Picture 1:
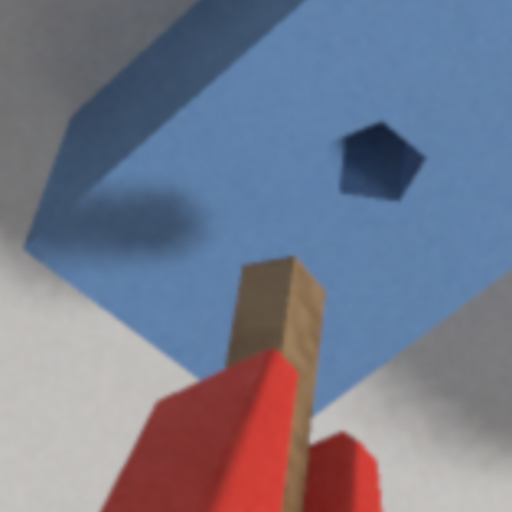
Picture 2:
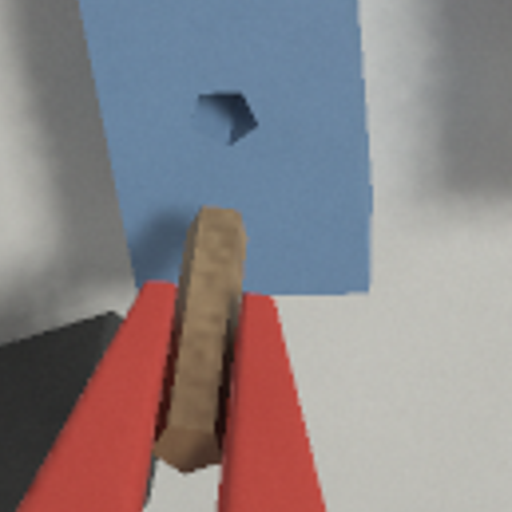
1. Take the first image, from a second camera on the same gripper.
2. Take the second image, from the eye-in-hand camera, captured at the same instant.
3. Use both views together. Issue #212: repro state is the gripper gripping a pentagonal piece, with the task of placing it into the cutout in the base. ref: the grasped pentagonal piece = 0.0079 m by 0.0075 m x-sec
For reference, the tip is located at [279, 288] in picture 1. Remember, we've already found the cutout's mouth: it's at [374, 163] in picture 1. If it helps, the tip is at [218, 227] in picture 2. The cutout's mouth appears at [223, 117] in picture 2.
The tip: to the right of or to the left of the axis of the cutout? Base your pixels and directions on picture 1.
left
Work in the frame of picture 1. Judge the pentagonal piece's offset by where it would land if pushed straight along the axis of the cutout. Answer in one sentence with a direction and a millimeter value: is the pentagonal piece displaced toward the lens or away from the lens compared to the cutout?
It is displaced 8 mm away from the lens.
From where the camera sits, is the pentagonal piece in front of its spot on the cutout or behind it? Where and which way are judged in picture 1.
behind
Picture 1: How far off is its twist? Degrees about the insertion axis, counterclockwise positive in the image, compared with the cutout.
-13
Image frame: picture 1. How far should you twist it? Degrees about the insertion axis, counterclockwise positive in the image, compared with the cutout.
+13
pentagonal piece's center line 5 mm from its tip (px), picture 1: [274, 327]
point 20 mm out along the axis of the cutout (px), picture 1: [360, 306]
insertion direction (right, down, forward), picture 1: [0.05, -0.47, 0.88]
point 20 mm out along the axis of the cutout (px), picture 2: [203, 216]
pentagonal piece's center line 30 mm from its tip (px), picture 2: [192, 413]
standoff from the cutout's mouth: 10 mm
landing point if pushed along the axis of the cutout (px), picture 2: [227, 181]
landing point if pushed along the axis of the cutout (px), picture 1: [290, 222]
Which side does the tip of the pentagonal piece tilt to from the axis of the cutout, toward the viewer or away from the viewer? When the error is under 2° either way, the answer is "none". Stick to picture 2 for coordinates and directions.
none
